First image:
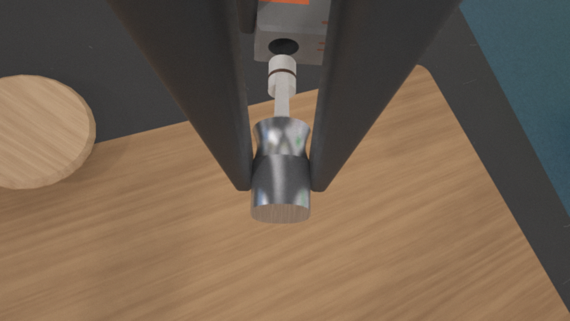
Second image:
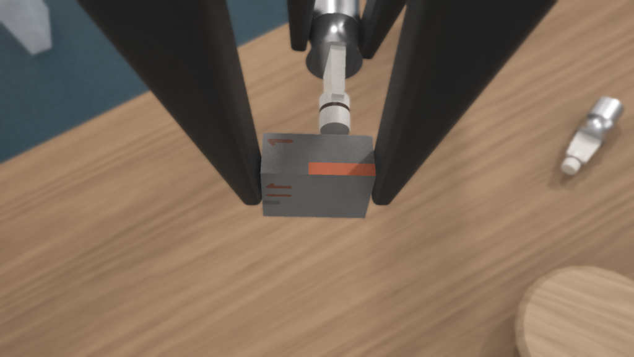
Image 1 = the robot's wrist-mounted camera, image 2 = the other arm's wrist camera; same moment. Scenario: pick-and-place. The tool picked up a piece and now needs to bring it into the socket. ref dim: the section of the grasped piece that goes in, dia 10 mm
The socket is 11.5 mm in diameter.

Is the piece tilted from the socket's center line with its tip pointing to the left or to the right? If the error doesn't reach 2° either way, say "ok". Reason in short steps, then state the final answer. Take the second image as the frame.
Tip at [334, 131]
50 mm back along its center line: [333, 19]
If it were straight, that would be at [330, 30]
The difference has a component of 3.4 px to the right
At about 2.67 px/mm, that's 3.4 / 2.67 = 1.3 mm
Its tail end leans asin(1.3 / 50) = 1° that way, so its tip points to the left
Final answer: ok
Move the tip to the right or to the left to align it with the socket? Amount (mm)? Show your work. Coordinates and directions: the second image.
Tip at [334, 131], socket at [333, 153]
Gap along the axis ≈ 7.9 mm
Pushed straight in, it lands at [335, 150]
Its miss has a component of 2.5 px to the right
Scale that way ≈ 3.17 px/mm
Offset = 2.5 / 3.17 = 0.8 mm
Final answer: left, 0.8 mm
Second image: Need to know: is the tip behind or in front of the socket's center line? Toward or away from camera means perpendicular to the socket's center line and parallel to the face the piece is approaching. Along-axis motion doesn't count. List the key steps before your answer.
The second image: tip at [334, 131], socket at [333, 153]
The first image: tip at [282, 62], socket at [283, 47]
Let g be the gap along the axis, d the offset away from the second image's camera, and s the offset to the right in the second image
s ≈ 0.8 mm
In the second image it looks 7.3 mm out along the axis: 0.79 g - 0.61 d = 7.3
In the first image it looks 5.6 mm out along the axis: 0.83 g + 0.54 d - 0.12 s = 5.6
Solving: g = 8.0 mm, d = -1.7 mm
Final answer: in front
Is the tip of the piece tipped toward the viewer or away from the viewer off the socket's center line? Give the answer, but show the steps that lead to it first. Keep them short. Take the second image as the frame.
Tip at [334, 131]
50 mm back along its center line: [333, 19]
If it were straight, that would be at [330, 30]
The difference has a component of 10.3 px toward the viewer
At about 2.19 px/mm, that's 10.3 / 2.19 = 4.7 mm
Its tail end leans asin(4.7 / 50) = 5° that way, so its tip points away from the viewer
Final answer: away
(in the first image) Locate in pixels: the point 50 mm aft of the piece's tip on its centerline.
[280, 187]
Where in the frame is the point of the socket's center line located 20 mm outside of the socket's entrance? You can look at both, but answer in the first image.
[283, 93]
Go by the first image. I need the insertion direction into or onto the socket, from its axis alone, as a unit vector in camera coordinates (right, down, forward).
[0.00, -0.94, 0.34]
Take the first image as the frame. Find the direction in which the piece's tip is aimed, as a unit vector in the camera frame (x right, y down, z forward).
[0.01, -0.90, 0.43]
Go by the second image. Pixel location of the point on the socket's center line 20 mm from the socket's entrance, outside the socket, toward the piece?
[331, 107]
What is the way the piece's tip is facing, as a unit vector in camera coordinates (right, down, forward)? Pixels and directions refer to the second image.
[-0.01, 0.87, -0.49]
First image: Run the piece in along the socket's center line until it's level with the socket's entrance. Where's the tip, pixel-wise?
[282, 44]
